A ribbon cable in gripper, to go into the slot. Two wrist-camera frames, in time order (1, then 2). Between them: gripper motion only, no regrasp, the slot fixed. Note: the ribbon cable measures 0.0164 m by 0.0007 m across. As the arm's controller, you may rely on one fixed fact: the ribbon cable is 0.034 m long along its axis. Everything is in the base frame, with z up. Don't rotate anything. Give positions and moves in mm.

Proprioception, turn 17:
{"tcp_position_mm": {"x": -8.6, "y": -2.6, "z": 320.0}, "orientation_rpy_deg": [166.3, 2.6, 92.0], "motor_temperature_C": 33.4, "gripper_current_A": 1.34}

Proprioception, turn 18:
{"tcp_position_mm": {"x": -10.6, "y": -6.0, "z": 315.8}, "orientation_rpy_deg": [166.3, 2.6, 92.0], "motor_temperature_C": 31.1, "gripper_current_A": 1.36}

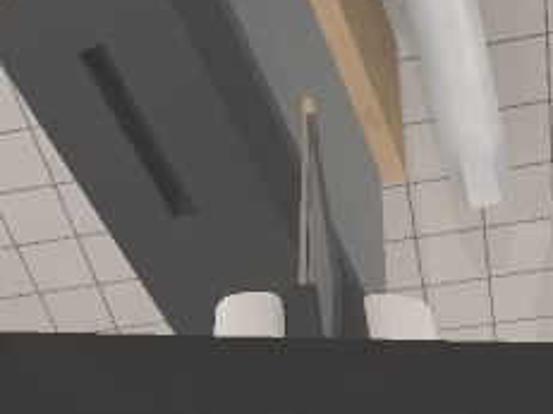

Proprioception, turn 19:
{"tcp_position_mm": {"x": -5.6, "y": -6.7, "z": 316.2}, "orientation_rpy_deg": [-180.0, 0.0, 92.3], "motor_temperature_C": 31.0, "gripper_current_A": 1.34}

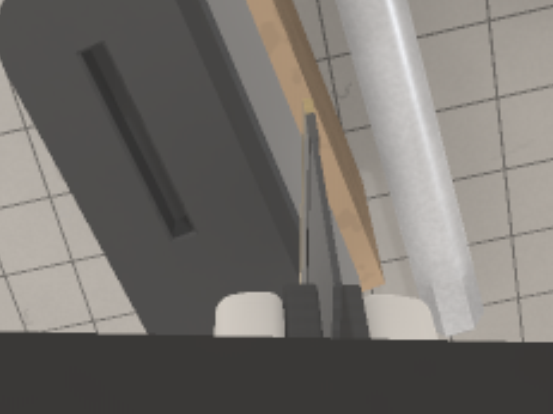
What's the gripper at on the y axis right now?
-6.7
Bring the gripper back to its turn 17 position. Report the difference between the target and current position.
{"x": -3.0, "y": 4.1, "z": 3.8}
